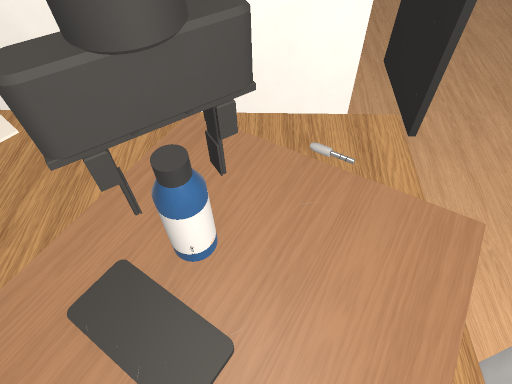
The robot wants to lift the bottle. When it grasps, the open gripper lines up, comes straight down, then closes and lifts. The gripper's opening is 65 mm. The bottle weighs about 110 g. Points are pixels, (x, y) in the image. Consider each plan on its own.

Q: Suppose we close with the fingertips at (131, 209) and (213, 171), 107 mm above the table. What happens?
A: A finger catches its edge, and pushes it aside.

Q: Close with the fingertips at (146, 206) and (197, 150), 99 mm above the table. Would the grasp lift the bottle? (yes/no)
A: yes

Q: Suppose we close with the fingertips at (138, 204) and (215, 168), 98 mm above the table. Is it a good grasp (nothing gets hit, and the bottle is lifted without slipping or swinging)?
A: Yes

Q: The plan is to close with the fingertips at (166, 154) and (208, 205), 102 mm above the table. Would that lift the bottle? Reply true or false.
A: true

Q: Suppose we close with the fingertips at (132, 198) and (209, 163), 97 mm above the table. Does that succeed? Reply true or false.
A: true

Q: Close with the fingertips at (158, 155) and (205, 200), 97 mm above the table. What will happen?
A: It's held firmly, and lifts cleanly.
